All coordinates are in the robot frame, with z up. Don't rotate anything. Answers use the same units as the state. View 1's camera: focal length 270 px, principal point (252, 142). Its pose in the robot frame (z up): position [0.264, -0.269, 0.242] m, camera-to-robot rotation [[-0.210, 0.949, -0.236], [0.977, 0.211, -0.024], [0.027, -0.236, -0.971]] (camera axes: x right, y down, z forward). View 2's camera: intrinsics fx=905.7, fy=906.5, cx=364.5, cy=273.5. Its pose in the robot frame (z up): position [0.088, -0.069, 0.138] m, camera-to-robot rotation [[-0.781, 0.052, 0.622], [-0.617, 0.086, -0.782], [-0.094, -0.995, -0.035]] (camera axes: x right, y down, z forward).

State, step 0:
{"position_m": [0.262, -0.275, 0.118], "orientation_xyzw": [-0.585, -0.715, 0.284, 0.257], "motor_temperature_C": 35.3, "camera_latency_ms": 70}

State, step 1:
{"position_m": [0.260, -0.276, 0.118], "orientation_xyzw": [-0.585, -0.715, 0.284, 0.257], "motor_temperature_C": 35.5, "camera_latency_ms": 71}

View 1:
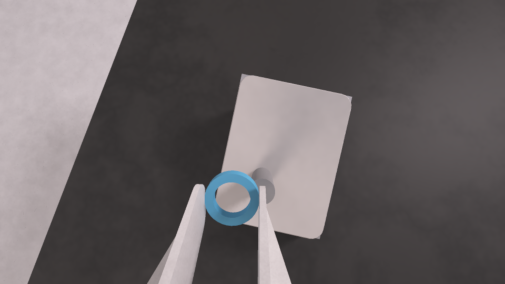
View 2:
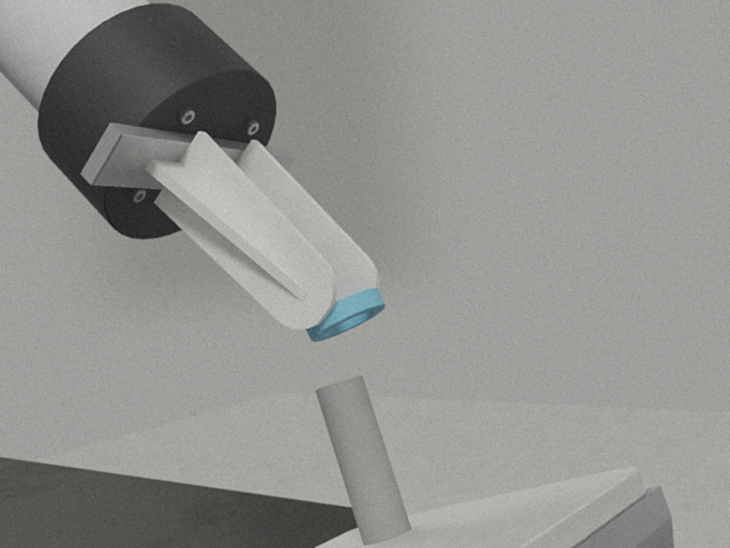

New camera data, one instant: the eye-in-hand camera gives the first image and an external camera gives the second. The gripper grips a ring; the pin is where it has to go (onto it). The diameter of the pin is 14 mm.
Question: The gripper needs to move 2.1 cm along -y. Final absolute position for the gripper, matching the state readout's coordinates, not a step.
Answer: [0.260, -0.297, 0.118]
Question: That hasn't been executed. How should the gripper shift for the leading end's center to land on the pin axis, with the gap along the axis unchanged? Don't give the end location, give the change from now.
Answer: [-0.001, 0.014, 0.000]
